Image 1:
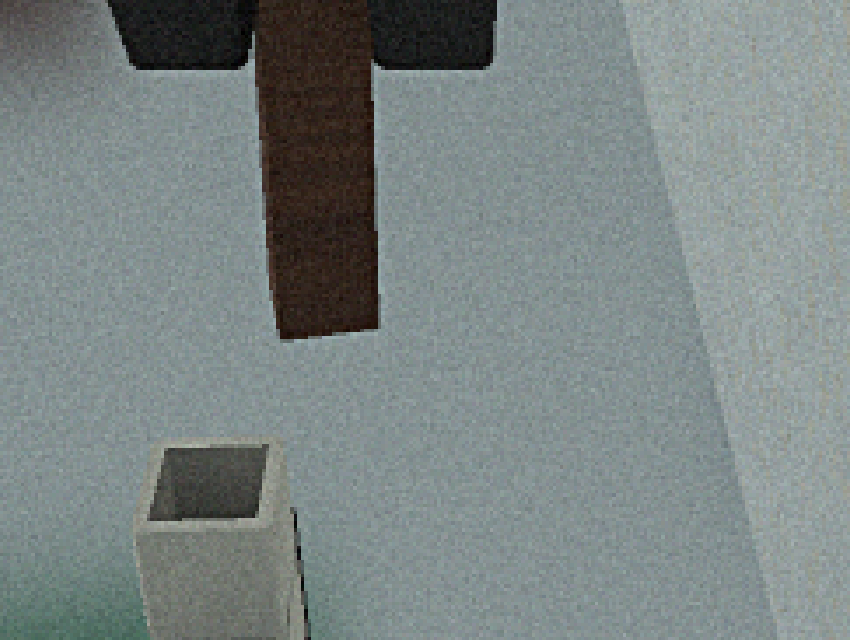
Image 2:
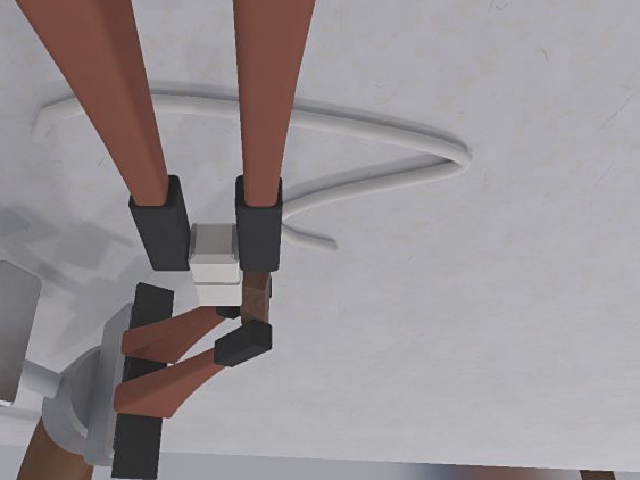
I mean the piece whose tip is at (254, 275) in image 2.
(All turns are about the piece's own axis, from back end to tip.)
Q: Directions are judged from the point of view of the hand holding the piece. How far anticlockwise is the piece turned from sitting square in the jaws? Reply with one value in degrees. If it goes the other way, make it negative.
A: 12
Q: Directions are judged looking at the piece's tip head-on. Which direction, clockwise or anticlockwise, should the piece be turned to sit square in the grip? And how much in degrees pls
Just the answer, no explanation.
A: 12° anticlockwise
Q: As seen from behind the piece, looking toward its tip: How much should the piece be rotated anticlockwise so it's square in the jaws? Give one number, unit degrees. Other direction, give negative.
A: -12
